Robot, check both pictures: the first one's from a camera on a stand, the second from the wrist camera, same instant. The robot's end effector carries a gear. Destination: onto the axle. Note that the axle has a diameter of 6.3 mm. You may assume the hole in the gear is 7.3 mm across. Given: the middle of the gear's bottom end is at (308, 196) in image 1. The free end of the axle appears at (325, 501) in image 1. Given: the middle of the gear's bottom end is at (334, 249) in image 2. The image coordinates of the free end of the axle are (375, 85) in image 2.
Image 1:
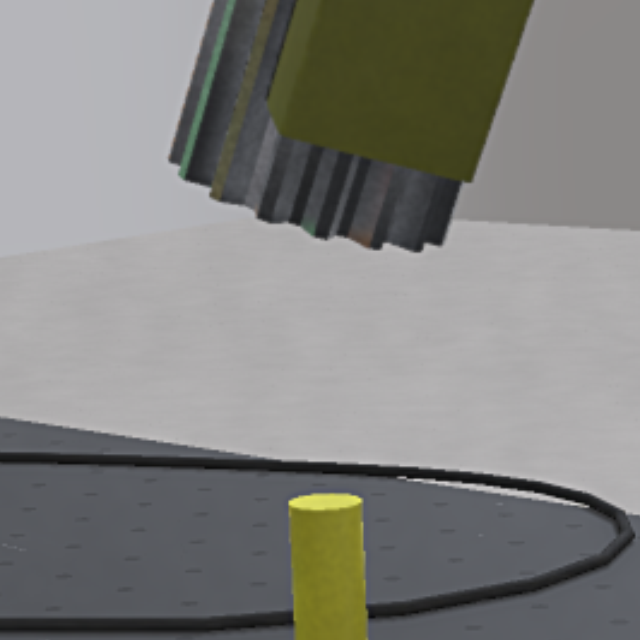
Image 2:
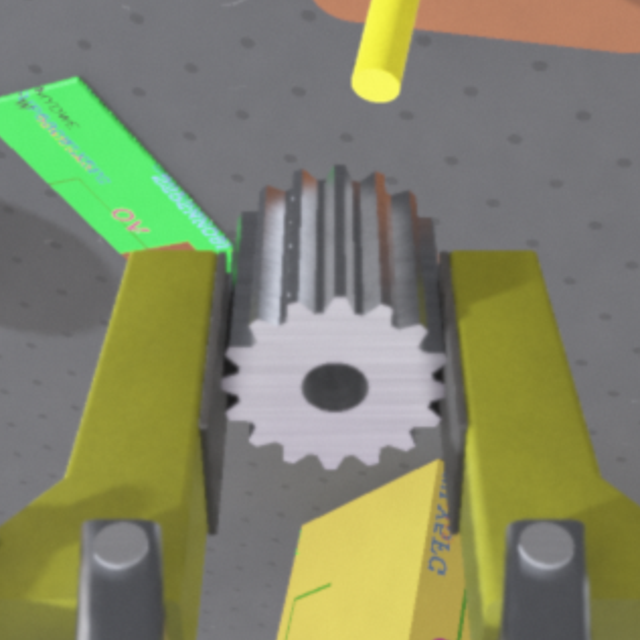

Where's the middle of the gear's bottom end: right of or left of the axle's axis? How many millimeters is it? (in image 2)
Left, 0.3 mm
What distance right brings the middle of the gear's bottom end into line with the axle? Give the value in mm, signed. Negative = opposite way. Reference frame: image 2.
0.3
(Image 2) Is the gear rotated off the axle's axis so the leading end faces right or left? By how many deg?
Left, 8°
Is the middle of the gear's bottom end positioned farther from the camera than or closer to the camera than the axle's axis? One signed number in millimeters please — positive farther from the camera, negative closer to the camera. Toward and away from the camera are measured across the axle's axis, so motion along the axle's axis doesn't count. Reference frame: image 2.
0.3
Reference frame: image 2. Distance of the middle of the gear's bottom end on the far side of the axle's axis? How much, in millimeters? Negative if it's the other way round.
0.3
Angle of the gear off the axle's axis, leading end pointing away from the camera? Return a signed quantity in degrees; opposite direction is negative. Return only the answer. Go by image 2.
19
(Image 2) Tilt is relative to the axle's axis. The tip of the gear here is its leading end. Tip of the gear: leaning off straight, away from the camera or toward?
Away
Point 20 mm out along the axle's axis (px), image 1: (315, 272)
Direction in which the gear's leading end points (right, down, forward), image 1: [-0.26, 0.90, 0.34]
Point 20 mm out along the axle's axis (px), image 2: (347, 205)
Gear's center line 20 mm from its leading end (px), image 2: (335, 362)
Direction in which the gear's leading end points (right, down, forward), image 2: [0.00, -0.59, 0.81]
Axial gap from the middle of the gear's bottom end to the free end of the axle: 26.5 mm
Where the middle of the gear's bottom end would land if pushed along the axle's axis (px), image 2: (373, 86)
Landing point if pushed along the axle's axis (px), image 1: (321, 501)
